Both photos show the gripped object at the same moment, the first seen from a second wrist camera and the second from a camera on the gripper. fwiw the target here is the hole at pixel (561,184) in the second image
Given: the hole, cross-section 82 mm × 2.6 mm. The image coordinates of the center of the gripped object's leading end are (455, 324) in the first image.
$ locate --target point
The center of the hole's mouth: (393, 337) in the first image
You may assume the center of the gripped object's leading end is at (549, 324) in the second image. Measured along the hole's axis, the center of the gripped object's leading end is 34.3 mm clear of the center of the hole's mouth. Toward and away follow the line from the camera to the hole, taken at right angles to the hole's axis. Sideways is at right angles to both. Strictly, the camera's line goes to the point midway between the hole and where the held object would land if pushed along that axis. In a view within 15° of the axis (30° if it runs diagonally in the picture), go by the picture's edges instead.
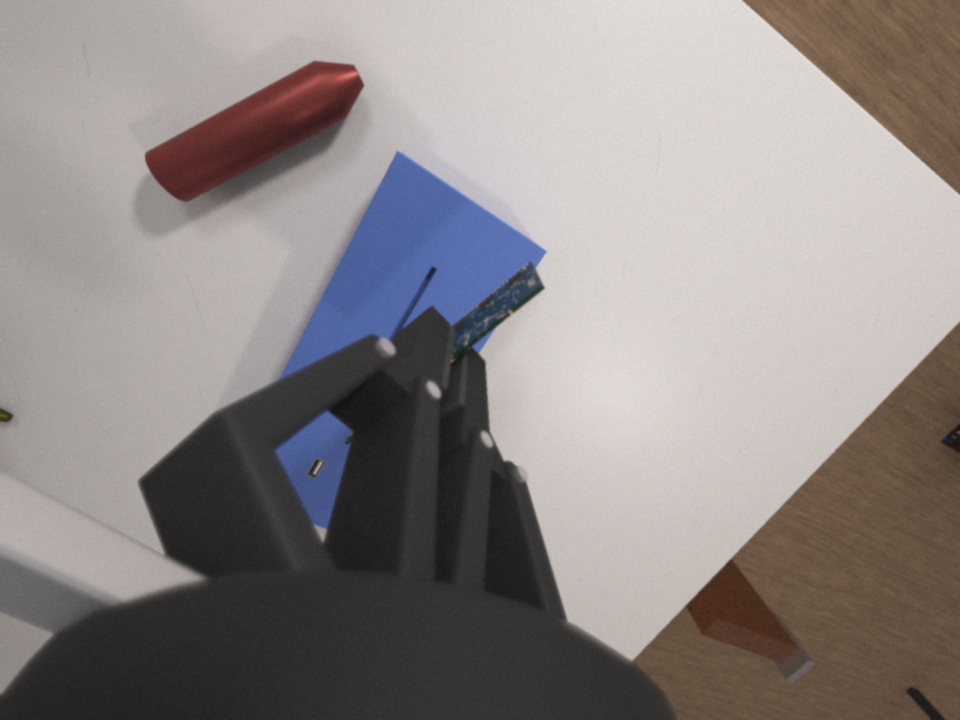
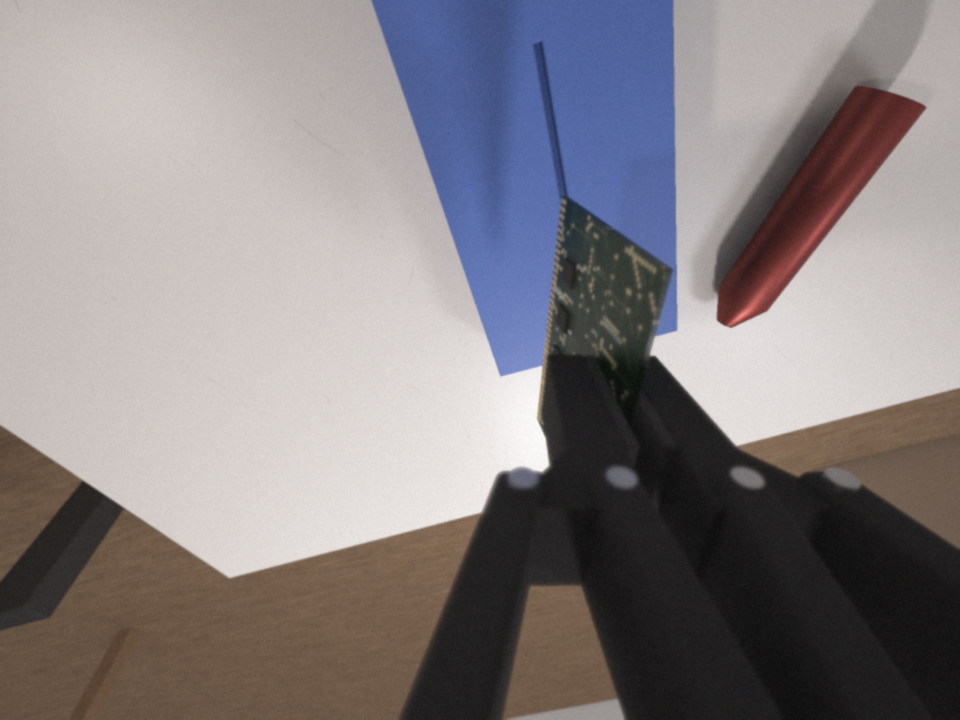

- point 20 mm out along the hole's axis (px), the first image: (388, 352)
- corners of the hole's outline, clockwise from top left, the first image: (430, 268), (435, 271), (359, 400), (354, 397)
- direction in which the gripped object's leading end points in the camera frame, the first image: [0.04, -0.34, 0.94]
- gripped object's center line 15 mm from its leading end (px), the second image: (564, 348)
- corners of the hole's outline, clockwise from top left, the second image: (534, 47), (543, 44), (582, 283), (575, 285)
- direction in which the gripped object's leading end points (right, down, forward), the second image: [-0.19, -0.55, 0.82]
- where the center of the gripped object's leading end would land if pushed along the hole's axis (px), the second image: (533, 277)
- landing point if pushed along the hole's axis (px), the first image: (454, 302)
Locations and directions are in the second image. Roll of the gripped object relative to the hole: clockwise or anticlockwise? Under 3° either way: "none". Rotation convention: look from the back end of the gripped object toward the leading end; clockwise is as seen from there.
clockwise
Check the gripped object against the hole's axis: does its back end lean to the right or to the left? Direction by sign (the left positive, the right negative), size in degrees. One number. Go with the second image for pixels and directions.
-8.0
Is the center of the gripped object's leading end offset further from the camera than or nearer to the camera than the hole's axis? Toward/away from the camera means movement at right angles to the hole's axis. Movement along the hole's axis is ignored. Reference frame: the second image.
further
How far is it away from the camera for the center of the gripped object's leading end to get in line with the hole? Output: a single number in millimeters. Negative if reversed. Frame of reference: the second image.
-26.9
